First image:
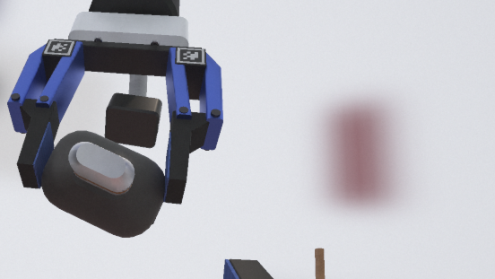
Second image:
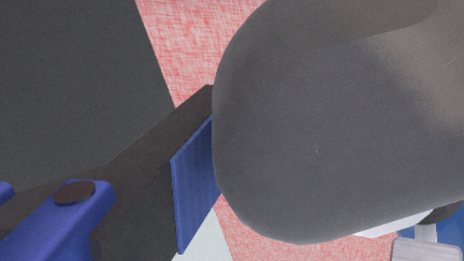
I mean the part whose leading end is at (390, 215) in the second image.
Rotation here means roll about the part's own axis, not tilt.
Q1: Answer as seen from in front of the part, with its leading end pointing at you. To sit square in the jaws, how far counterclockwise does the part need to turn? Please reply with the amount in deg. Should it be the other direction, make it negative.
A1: 19
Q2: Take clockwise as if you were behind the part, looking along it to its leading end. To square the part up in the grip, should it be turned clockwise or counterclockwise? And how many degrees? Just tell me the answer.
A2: clockwise, 19 degrees
